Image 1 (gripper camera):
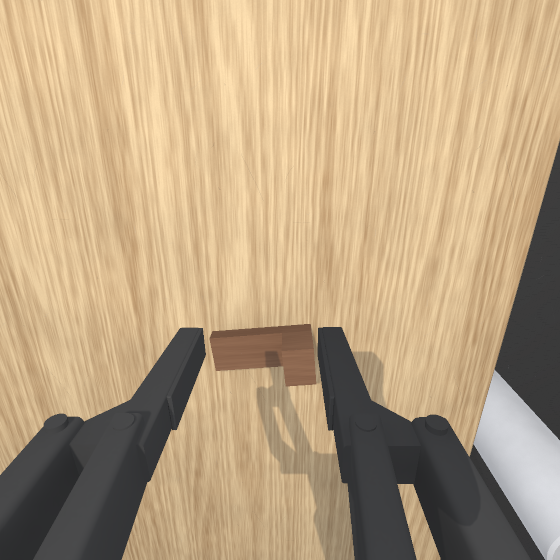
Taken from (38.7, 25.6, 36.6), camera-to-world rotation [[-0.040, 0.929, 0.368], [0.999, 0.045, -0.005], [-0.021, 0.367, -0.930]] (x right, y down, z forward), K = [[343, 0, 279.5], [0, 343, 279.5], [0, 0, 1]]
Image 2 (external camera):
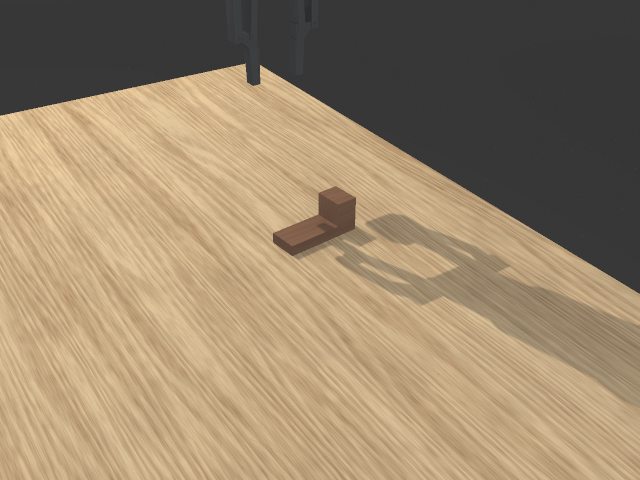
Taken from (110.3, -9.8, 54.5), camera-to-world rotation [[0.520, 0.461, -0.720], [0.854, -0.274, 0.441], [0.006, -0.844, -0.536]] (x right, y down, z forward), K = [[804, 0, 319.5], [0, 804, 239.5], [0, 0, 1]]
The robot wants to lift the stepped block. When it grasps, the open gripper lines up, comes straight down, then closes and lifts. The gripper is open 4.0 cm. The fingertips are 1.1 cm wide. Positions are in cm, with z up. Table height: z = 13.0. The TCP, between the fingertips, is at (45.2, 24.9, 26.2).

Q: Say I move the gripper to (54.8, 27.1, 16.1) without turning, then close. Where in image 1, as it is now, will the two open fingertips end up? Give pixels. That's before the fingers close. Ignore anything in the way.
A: (270, 383) and (325, 383)

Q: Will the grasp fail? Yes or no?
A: No
